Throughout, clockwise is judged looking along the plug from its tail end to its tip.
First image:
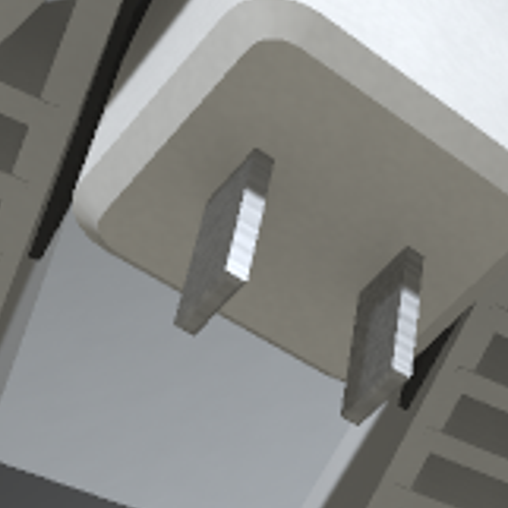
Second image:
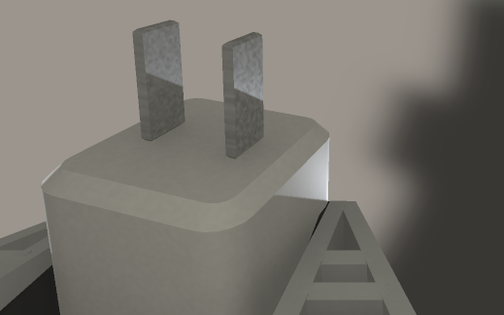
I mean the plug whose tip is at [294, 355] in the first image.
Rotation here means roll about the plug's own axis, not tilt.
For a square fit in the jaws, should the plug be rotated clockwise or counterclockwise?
Clockwise
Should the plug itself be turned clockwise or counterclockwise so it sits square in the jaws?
Clockwise
